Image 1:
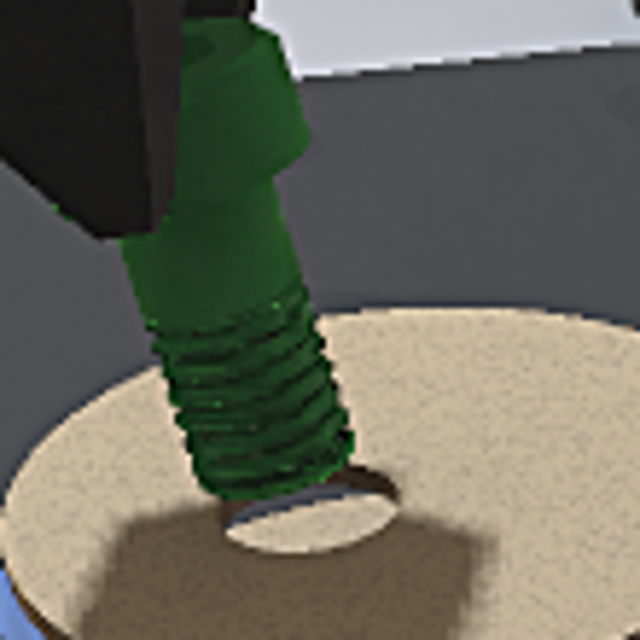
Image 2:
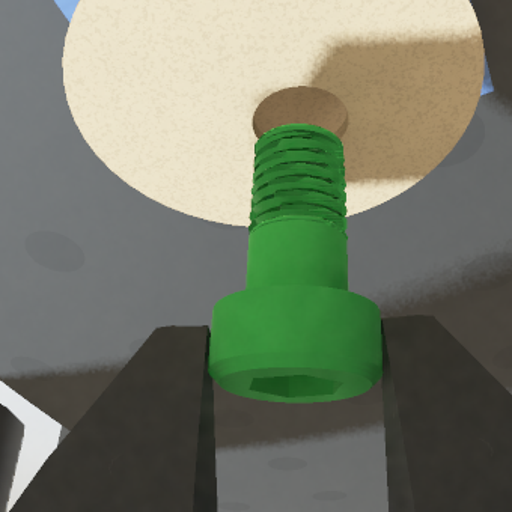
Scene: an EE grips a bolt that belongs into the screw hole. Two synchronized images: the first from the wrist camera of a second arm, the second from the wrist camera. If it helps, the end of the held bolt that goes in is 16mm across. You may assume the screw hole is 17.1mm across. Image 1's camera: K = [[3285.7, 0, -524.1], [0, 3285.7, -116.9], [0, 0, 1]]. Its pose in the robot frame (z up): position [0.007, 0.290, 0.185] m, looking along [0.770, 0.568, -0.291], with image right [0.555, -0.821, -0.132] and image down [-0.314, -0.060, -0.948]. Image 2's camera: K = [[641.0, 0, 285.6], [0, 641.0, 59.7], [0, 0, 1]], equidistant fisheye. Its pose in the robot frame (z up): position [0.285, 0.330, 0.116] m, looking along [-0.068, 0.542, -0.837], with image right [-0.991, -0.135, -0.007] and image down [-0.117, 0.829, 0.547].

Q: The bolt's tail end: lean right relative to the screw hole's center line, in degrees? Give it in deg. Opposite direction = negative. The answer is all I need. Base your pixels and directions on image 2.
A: -3.6
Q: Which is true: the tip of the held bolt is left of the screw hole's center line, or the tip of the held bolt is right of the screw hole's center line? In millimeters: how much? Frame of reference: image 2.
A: left, 1 mm
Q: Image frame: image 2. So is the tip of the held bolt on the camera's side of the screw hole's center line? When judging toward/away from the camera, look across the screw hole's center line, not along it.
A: no
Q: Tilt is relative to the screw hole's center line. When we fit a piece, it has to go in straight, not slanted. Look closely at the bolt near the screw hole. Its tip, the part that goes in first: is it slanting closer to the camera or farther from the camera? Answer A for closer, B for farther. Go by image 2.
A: A
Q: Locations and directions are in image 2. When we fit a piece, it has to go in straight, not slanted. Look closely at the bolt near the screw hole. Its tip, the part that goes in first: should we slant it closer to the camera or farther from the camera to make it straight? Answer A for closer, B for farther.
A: B
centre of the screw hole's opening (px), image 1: (307, 505)
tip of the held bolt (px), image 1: (277, 465)
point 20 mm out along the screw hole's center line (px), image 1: (273, 317)
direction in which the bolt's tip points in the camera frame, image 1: [0.33, 0.93, 0.16]
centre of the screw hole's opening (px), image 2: (300, 122)
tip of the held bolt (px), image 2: (299, 148)
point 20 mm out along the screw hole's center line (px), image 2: (306, 212)
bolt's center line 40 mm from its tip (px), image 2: (295, 375)
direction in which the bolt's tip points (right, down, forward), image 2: [0.02, -0.73, 0.68]
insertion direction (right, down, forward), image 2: [-0.03, -0.62, 0.78]
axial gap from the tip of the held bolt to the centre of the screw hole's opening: 4 mm
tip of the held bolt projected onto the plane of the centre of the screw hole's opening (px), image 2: (298, 132)
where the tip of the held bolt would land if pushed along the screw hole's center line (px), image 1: (284, 502)
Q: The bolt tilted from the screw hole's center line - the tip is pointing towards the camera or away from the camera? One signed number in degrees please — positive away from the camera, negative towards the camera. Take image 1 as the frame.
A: -5.6
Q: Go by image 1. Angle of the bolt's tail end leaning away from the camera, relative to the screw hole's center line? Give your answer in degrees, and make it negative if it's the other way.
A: 5.6
